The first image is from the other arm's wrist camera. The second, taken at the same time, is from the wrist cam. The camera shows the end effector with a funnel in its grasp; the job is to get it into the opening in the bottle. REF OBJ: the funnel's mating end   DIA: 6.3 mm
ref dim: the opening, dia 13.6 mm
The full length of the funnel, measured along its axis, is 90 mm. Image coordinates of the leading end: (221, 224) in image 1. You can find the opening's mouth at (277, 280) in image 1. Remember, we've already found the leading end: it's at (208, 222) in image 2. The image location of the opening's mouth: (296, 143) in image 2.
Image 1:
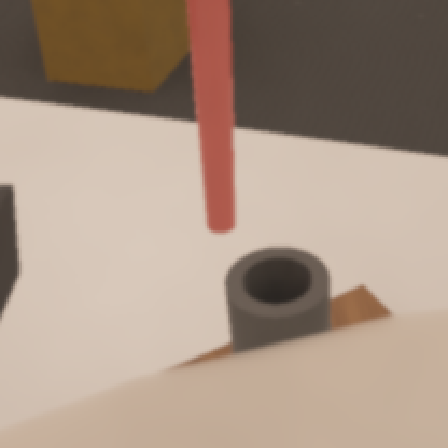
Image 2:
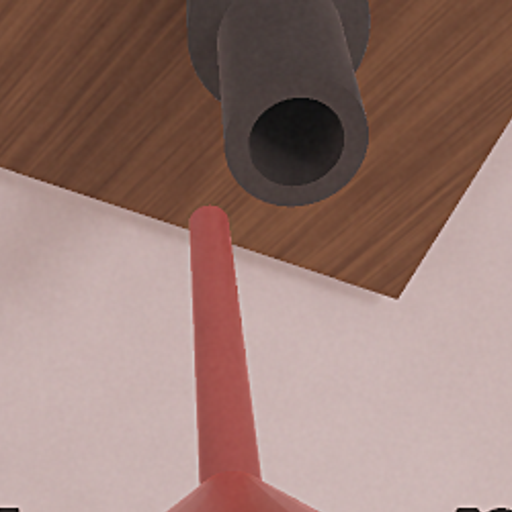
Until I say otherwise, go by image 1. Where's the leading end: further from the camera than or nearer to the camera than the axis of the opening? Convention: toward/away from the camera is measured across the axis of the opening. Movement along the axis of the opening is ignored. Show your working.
Image 1: leading end at (221, 224), opening at (277, 280)
Image 2: leading end at (208, 222), opening at (296, 143)
Let g be the gap along the axis, d the offset away from image 1's camera, and s the offset to the right in image 1
s ≈ -9.1 mm
In image 1 it looks 10.0 mm out along the axis: 0.75 g + 0.67 d + 0.02 s = 10.0
In image 2 it looks 7.4 mm out along the axis: 0.47 g - 0.45 d + 0.76 s = 7.4
Solving: g = 21.7 mm, d = -9.1 mm
=> nearer
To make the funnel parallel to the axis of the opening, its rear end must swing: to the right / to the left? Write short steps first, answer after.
Leading end at (221, 224)
30 mm back along its center line: (212, 67)
If it were straight, that would be at (203, 67)
The difference has a component of 8.5 px to the right
At about 6.67 px/mm, that's 8.5 / 6.67 = 1.3 mm
Its rear end leans asin(1.3 / 30) = 2° that way, so its leading end points to the left
=> left
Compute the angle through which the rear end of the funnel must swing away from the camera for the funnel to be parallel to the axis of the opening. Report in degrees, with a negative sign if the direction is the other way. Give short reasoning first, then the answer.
Leading end at (221, 224)
30 mm back along its center line: (212, 67)
If it were straight, that would be at (203, 67)
The difference has a component of 0.7 px nearer to the camera
At about 3.11 px/mm, that's 0.7 / 3.11 = 0.2 mm
Its rear end leans asin(0.2 / 30) = 0° that way
=> 0
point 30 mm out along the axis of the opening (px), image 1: (268, 149)
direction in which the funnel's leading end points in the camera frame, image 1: [0.05, 0.82, 0.57]
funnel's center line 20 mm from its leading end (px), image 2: (216, 318)
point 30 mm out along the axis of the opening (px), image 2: (315, 259)
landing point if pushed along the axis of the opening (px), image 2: (205, 141)
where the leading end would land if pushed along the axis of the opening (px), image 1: (231, 317)
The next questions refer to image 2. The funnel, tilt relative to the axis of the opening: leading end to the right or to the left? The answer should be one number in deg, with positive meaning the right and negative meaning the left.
-1
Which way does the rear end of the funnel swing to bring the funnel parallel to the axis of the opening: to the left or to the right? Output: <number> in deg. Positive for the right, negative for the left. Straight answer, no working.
-1
